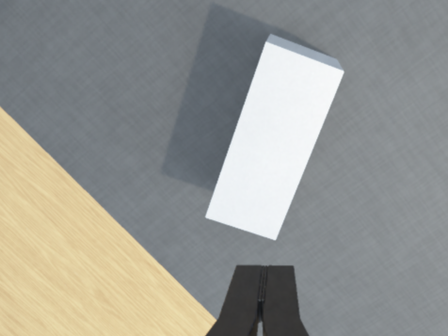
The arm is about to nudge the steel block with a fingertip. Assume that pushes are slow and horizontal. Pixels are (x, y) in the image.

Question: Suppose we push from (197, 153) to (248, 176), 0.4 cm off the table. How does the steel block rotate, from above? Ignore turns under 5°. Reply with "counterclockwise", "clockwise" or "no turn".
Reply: counterclockwise
